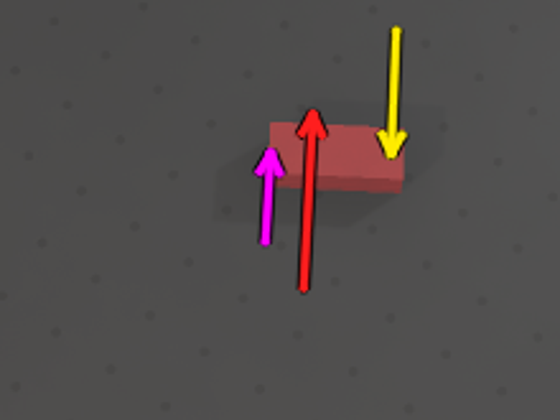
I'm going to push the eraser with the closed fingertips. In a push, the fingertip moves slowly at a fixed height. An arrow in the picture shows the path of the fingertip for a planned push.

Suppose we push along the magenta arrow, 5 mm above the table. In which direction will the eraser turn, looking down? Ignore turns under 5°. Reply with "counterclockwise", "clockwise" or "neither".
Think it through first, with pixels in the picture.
The push goes from [265, 242] to [270, 152].
In the picture, it goes mostly up.
The center of mass is at [336, 157].
The push's line passes left of the center of mass.
Pushing up, left of the center of mass, turns it clockwise.
Answer: clockwise
